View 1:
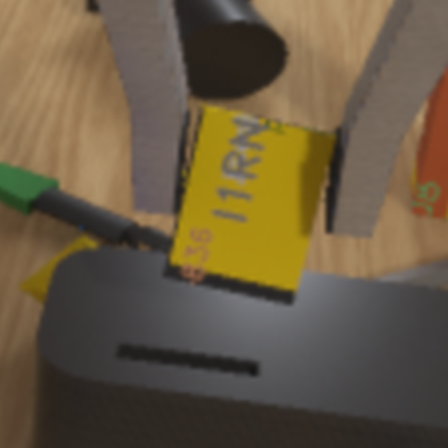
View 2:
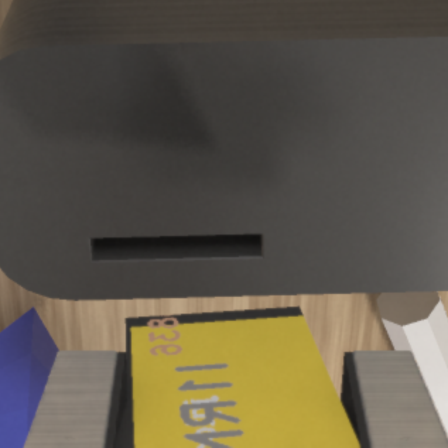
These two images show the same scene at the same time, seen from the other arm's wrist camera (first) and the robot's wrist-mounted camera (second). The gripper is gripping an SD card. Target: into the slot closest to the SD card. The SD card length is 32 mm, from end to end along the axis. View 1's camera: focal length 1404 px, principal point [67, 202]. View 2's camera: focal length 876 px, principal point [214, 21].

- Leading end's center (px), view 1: [227, 290]
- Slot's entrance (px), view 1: [187, 359]
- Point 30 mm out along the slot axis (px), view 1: [206, 222]
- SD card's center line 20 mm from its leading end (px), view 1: [252, 185]
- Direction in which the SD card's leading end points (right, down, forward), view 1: [-0.20, 0.95, 0.24]
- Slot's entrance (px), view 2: [176, 248]
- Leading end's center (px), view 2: [213, 318]
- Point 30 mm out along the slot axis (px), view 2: [171, 412]
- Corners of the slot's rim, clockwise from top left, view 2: [89, 239], [262, 234], [261, 257], [92, 261]
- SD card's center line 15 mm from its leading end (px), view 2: [226, 378]
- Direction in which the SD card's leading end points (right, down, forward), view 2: [-0.11, -0.15, 0.98]
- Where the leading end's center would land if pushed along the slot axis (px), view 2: [211, 242]
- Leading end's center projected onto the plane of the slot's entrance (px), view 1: [217, 359]
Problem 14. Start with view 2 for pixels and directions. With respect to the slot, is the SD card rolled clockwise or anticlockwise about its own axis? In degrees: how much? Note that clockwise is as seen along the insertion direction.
1 deg clockwise
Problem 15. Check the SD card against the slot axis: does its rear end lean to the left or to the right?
Right
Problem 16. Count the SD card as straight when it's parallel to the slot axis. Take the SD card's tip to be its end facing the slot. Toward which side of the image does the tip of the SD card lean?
Left
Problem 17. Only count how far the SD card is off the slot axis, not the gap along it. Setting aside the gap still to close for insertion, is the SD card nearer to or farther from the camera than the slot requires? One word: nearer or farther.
nearer
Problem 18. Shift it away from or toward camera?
Away
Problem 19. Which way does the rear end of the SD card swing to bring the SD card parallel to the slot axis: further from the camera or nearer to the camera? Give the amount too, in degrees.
17 deg further
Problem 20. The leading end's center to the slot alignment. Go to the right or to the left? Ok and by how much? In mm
5.4 mm left
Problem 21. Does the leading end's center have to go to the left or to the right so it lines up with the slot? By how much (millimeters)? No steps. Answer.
5.4 mm left
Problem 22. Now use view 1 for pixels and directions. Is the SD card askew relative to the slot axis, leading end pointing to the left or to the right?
Left
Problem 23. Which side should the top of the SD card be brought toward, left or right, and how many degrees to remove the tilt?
Left, 5°
